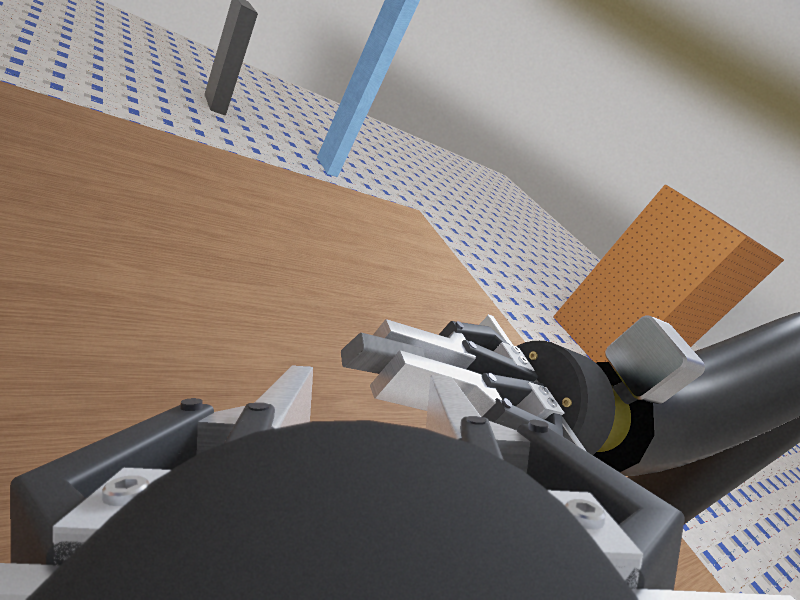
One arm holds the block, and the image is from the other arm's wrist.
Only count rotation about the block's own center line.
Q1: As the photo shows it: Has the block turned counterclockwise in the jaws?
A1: No
